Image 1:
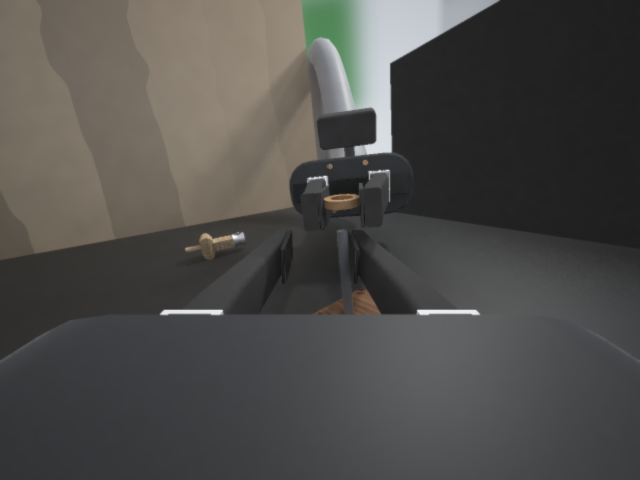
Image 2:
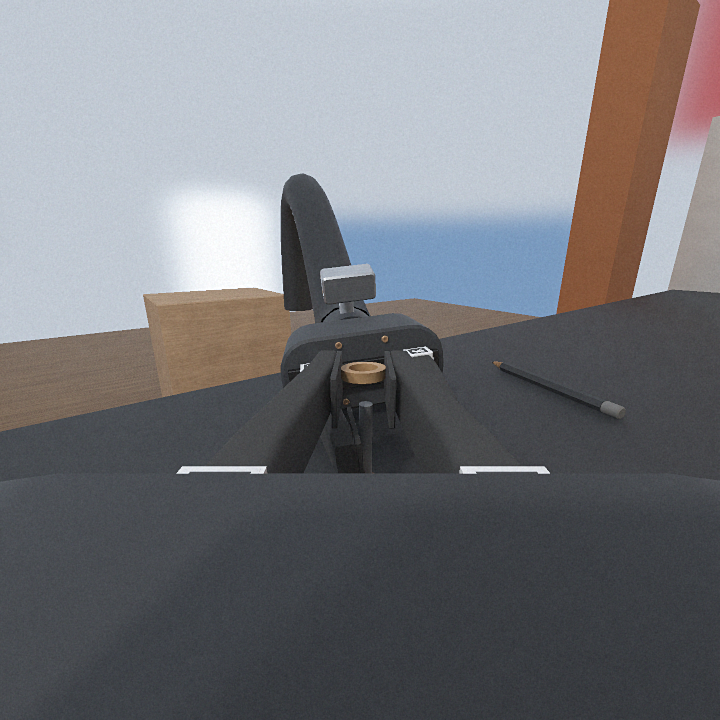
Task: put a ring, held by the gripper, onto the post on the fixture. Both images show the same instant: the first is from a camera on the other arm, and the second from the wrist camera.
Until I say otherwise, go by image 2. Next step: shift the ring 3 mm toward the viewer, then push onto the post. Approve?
Not yet. That move goes the wrong way. Swing the ring's back end 3° toward the viewer, pivoting on its lower end. Shift the ring 3 mm away from the viewer. Then guide it straight on.
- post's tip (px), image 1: (341, 231)
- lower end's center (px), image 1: (342, 206)
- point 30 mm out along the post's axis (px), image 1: (337, 177)
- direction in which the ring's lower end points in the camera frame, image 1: [0.09, 0.93, 0.34]
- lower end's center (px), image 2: (363, 377)
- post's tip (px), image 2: (365, 403)
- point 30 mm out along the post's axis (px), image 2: (365, 341)
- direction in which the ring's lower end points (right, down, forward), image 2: [0.02, 0.97, 0.25]
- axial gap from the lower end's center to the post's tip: 14 mm
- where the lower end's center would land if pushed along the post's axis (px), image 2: (363, 406)
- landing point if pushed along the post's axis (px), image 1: (343, 229)
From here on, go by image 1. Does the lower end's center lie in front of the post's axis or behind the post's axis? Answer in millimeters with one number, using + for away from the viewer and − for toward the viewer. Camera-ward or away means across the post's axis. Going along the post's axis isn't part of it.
2
